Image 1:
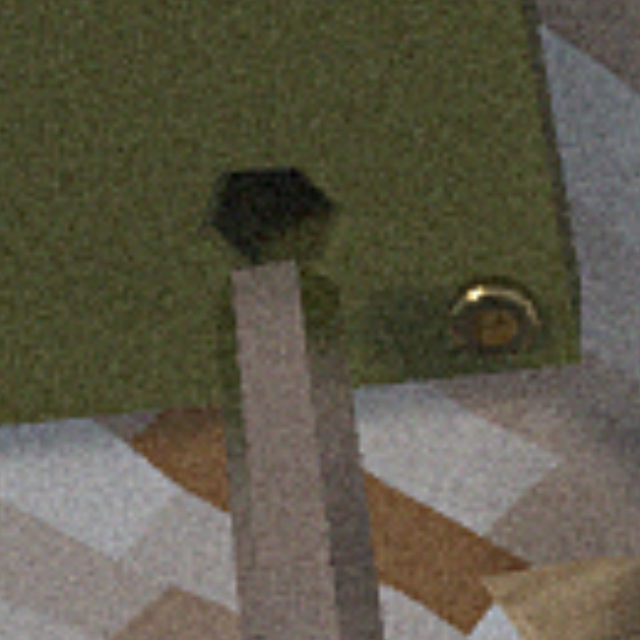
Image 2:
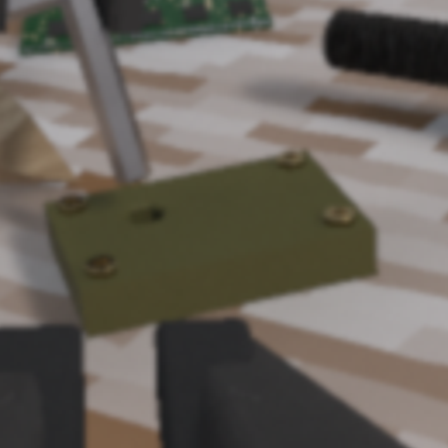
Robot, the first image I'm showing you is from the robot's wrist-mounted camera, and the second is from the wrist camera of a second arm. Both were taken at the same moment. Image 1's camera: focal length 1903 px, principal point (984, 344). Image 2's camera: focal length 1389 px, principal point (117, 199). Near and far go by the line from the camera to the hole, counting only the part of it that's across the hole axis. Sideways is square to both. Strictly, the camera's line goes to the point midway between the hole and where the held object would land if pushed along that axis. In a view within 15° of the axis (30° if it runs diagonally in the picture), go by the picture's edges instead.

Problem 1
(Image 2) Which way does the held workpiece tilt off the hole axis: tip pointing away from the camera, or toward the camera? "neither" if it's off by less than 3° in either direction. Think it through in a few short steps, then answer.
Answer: If it were straight, the held workpiece would be seen about 65° from end-on
It's seen about 81° from end-on
Its rear end leans 81 - 65 = 16° away from the camera, so its tip points toward the camera
Answer: toward
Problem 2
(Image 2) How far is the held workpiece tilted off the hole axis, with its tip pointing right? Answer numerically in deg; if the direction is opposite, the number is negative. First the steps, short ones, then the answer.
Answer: Tip at (135, 179)
30 mm back along its center line: (91, 40)
If it were straight, that would be at (118, 42)
The difference has a component of 26.8 px left
At about 5.0 px/mm, that's 26.8 / 5.0 = 5.4 mm
Its rear end leans asin(5.4 / 30) = 10° that way, so its tip points right
Answer: 10
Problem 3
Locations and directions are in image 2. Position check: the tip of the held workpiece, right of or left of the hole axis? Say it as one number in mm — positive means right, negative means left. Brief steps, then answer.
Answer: Tip at (135, 179), hole at (144, 213)
Gap along the axis ≈ 7.8 mm
Pushed straight in, it lands at (139, 213)
Its miss has a component of 4.6 px left
Scale that way ≈ 4.79 px/mm
Offset = 4.6 / 4.79 = 1.0 mm
Answer: -1.0
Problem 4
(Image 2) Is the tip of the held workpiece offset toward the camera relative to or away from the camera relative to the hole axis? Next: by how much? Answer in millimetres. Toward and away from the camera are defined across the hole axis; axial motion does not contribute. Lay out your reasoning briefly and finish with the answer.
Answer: Image 2: tip at (135, 179), hole at (144, 213)
Image 1: tip at (276, 292), hole at (275, 223)
Let g be the gap along the axis, d the offset away from image 2's camera, and s the offset to the right in image 2
s ≈ -1.0 mm
In image 2 it looks 7.2 mm out along the axis: 0.89 g + 0.45 d = 7.2
In image 1 it looks 4.4 mm out along the axis: 0.54 g + 0.82 d + 0.18 s = 4.4
Solving: g = 7.9 mm, d = 0.4 mm
Answer: away, 0.4 mm
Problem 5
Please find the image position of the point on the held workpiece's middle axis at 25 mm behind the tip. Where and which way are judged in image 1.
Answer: (310, 617)
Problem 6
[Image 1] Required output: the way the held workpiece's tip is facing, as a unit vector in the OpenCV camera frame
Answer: [-0.29, -0.78, 0.56]
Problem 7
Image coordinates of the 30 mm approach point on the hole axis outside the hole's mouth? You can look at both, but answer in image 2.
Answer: (127, 80)
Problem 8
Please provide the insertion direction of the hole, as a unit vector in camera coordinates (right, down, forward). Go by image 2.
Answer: [0.12, 0.89, 0.44]
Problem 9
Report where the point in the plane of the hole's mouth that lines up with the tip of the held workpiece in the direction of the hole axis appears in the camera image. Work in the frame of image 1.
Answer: (290, 229)
